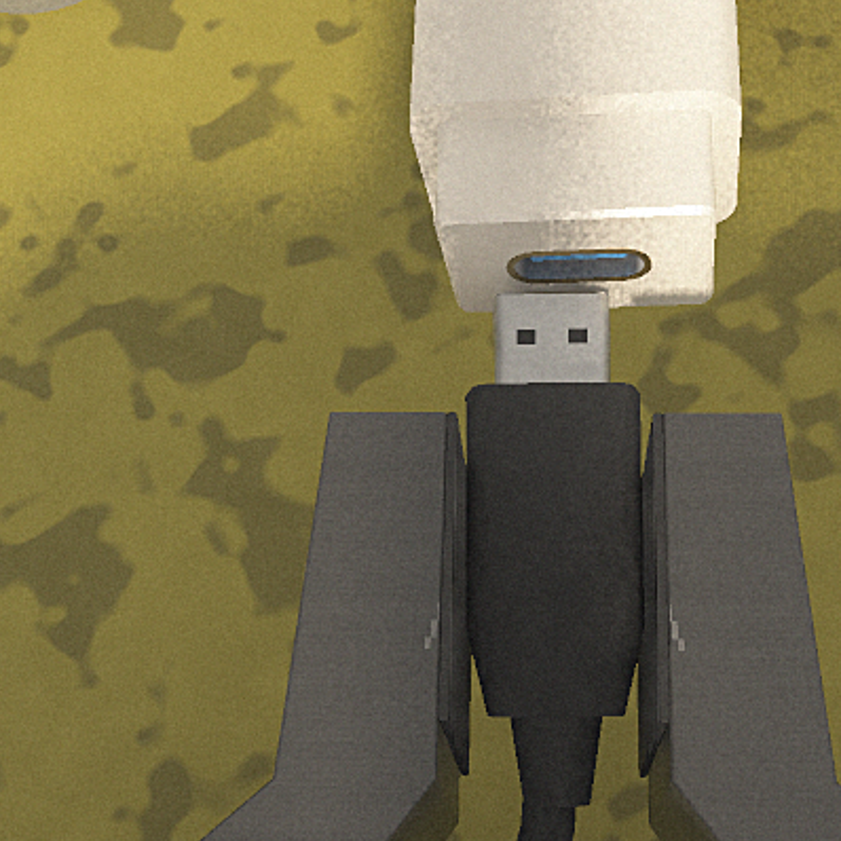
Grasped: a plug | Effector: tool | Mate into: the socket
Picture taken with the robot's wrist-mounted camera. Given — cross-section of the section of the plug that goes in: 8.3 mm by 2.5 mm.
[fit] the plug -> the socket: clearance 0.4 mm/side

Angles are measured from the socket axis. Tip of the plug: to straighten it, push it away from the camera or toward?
Away

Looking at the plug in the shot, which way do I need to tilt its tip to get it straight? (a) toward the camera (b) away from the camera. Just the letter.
b

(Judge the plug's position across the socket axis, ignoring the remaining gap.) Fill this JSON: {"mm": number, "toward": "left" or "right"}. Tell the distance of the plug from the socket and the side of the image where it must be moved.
{"mm": 1.9, "toward": "right"}

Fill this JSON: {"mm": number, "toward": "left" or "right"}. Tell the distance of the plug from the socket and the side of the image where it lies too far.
{"mm": 1.9, "toward": "left"}

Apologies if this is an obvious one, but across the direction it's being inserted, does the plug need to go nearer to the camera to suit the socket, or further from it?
nearer

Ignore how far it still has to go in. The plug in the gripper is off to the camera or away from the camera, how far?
Away from the camera, 3.2 mm.
